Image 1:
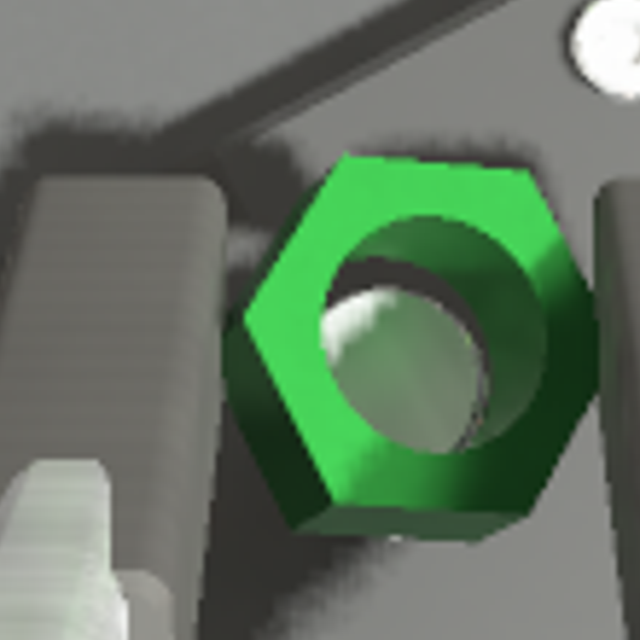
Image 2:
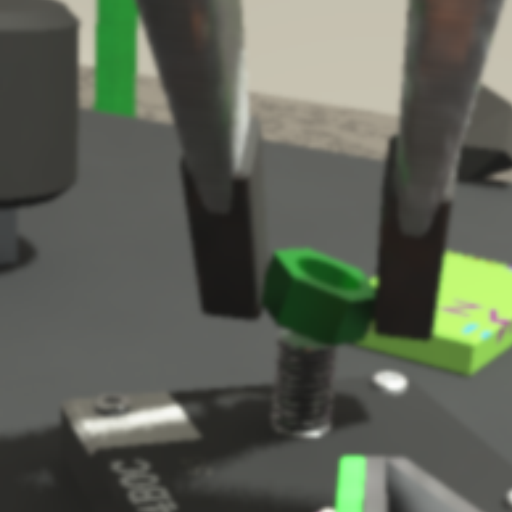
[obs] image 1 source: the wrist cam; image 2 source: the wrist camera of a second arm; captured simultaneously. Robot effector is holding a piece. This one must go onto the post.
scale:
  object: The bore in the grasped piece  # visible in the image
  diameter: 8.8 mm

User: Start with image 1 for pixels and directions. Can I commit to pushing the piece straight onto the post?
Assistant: No. Tilt the piece's back end 16° left, pivoting on its lower end. Then guide it straight on.
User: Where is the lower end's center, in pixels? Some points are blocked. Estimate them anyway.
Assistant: (384, 369)
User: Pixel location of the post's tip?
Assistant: (386, 383)
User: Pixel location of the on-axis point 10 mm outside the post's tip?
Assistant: (384, 326)
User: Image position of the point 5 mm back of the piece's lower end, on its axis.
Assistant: (421, 342)
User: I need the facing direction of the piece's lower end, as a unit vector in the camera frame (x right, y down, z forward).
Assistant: [-0.28, 0.44, 0.85]
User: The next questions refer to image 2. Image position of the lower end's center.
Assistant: (309, 320)
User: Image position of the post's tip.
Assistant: (308, 336)
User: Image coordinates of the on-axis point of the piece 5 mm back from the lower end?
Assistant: (323, 286)
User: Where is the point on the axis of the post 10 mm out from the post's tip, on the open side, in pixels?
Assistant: (314, 262)
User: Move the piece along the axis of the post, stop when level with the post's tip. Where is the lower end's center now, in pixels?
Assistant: (308, 336)
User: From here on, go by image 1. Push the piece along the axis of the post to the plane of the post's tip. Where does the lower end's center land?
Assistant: (385, 380)
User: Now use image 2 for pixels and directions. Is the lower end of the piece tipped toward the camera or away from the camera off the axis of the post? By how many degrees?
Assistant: away, 2°
